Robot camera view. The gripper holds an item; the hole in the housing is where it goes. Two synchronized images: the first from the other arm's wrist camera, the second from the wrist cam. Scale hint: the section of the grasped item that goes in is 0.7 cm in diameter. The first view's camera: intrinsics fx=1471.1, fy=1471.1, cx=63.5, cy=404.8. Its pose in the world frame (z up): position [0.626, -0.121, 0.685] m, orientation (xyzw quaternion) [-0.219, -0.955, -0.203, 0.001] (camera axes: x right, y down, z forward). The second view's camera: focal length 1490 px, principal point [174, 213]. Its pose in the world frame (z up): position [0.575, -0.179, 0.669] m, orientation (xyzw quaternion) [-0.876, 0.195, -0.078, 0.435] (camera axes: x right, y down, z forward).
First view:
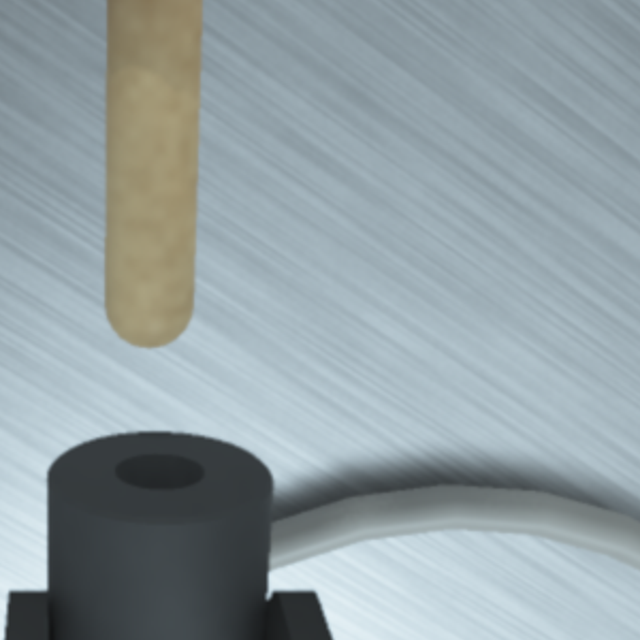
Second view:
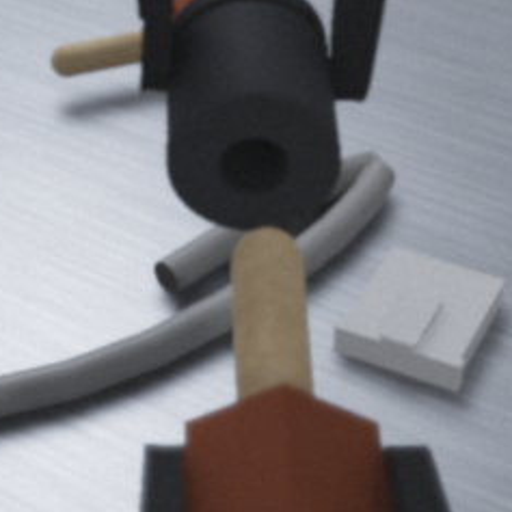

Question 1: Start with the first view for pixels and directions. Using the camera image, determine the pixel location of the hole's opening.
[159, 471]
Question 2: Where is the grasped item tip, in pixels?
[148, 345]
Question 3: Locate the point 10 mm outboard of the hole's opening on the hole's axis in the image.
[162, 353]
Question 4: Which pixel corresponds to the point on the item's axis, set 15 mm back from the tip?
[151, 156]
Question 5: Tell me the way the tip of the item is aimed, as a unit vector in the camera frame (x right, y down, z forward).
[0.00, 0.93, 0.36]
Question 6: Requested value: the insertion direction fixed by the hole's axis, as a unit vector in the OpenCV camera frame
[0.00, 0.93, 0.36]
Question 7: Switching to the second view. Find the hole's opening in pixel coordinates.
[253, 166]
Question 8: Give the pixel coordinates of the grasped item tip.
[265, 240]
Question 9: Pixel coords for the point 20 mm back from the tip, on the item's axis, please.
[274, 388]
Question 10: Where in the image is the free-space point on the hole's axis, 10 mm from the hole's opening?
[256, 228]
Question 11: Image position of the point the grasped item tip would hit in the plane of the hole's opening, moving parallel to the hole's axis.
[262, 176]
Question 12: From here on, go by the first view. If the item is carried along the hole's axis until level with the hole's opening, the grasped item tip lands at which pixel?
[146, 464]
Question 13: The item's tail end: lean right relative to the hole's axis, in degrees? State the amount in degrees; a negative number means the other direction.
0
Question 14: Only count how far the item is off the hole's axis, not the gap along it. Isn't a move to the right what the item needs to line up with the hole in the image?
Yes
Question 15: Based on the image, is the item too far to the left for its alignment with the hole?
Yes
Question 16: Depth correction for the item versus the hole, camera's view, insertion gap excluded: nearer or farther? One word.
nearer
